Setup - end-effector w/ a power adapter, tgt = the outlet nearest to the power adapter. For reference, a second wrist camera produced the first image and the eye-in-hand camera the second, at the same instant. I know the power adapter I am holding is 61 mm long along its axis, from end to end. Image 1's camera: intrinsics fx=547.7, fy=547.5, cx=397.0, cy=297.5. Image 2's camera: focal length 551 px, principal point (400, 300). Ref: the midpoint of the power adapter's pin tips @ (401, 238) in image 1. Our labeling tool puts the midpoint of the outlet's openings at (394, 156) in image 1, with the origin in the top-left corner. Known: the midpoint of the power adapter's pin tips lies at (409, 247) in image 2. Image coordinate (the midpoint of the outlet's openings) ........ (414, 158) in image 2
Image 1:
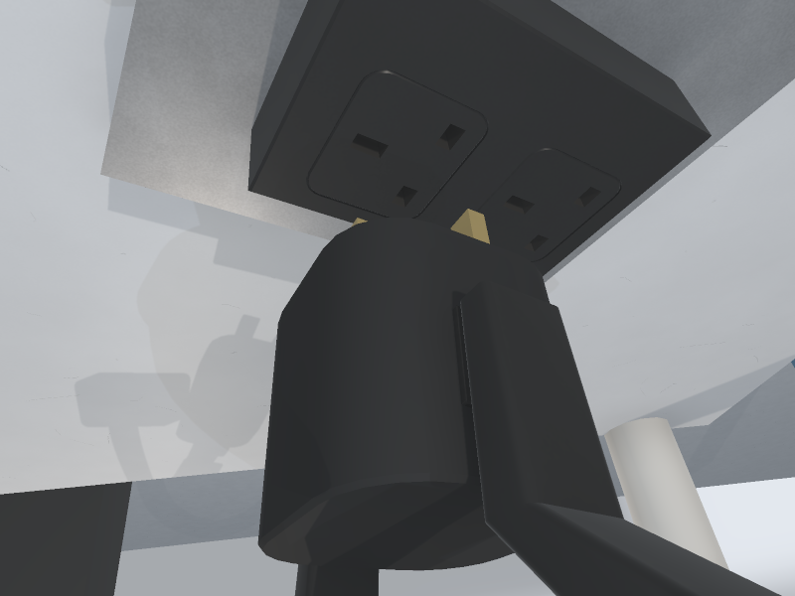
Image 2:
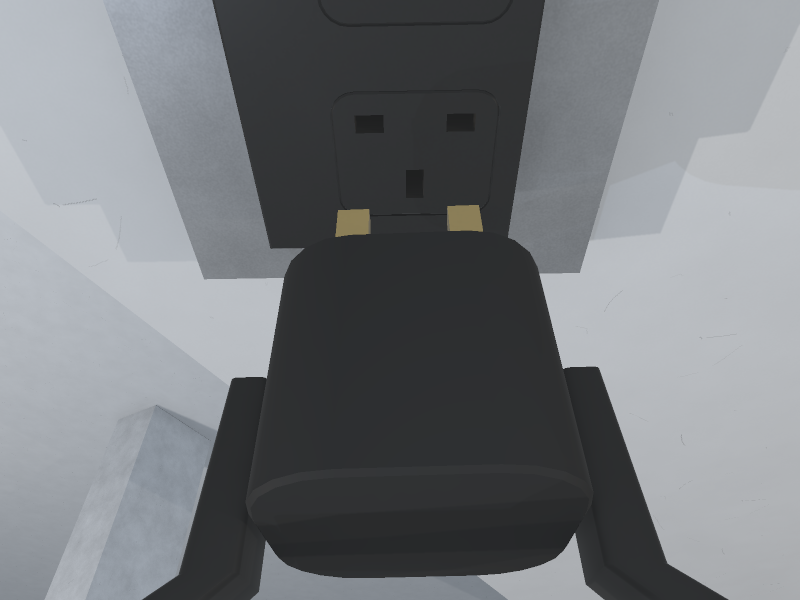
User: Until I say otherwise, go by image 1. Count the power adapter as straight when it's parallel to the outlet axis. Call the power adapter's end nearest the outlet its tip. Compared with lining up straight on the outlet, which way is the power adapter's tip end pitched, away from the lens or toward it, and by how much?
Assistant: Away from the lens, 2.2°
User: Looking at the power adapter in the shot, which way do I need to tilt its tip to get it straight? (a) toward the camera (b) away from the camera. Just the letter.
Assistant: a
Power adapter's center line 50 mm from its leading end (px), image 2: (417, 466)
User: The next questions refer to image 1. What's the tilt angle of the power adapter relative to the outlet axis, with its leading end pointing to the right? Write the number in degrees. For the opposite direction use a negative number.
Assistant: 3.2
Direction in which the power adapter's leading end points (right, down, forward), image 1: [-0.06, -0.80, 0.60]
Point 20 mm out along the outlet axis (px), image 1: (404, 213)
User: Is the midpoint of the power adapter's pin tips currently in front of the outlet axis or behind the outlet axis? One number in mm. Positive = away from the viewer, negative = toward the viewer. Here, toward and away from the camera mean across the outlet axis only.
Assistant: -4
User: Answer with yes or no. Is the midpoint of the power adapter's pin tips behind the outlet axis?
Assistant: No
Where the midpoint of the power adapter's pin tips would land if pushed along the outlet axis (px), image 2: (407, 171)
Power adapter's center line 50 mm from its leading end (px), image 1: (419, 467)
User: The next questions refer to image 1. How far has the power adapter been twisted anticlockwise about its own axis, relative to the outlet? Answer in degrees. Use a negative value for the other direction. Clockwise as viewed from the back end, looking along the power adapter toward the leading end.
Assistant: 1.4
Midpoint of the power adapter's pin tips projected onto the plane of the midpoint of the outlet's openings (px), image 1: (386, 145)
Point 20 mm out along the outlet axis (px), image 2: (417, 205)
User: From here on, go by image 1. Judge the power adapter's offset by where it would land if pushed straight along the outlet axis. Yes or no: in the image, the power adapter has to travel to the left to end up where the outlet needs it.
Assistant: No
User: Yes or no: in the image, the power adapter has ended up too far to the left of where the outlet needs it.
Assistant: Yes
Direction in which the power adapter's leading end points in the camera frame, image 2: [-0.01, -0.75, 0.66]
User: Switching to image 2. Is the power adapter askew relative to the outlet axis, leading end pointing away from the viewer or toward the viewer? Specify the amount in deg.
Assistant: Toward, 3.8 degrees
